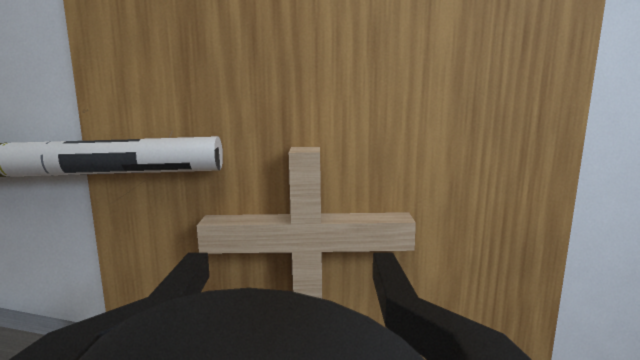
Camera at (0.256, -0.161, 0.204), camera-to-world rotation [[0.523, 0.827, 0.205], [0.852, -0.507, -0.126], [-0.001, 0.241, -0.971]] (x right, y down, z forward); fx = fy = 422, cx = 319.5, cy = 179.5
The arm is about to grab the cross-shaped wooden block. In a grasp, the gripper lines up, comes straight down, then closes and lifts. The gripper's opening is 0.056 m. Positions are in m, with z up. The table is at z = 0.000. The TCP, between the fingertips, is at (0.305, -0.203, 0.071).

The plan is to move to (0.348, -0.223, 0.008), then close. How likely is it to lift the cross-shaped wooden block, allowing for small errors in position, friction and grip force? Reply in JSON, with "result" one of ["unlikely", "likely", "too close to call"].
{"result": "likely"}

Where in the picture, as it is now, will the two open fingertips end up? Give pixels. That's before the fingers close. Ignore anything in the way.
(256, 296) and (365, 296)
